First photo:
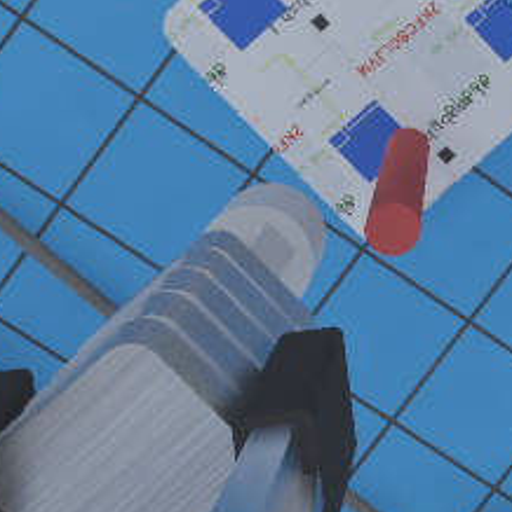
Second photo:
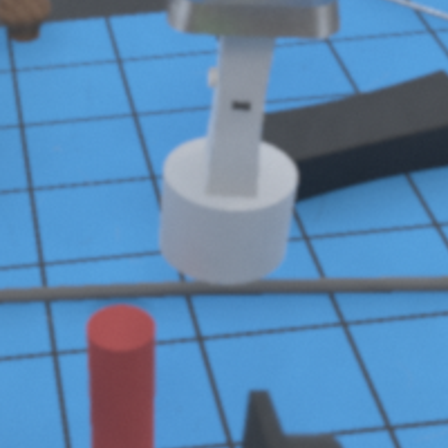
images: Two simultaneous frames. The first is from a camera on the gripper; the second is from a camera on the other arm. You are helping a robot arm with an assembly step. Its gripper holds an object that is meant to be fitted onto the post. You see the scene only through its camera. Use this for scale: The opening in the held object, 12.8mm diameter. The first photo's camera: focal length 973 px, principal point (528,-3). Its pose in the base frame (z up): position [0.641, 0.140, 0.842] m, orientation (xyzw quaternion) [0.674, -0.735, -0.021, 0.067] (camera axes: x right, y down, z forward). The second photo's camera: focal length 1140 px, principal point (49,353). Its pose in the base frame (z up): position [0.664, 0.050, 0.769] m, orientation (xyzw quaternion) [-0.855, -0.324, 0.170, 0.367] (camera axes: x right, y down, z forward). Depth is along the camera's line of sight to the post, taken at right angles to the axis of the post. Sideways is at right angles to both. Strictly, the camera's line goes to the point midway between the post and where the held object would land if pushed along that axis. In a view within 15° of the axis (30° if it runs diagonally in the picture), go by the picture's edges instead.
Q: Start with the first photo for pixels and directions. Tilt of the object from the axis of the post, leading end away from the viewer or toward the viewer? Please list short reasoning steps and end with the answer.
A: If it were straight, the object would be seen about 23° from end-on
It's seen about 22° from end-on
Its tail end leans 23 - 22 = 1° toward the viewer, so its leading end points away from the viewer
Answer: away

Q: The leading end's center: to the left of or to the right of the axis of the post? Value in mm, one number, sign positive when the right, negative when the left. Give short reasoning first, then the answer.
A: Leading end at (271,235), post at (392,229)
Gap along the axis ≈ 4.6 mm
Pushed straight on, it lands at (275,227)
Its miss has a component of 110.3 px to the left
Scale that way ≈ 4.79 px/mm
Offset = 110.3 / 4.79 = 23.0 mm
Answer: -23.0

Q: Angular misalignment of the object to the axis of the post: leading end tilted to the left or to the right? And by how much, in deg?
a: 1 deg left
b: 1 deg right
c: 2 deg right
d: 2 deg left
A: c
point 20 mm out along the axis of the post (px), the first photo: (385,266)
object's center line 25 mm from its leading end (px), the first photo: (241,281)
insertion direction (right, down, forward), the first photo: [-0.07, -0.12, 0.99]
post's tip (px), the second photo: (120,327)
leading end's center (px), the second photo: (221,245)
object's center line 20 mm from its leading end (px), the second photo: (232,148)
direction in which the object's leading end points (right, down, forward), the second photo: [0.01, 0.73, 0.68]
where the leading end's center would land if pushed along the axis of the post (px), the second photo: (220,266)
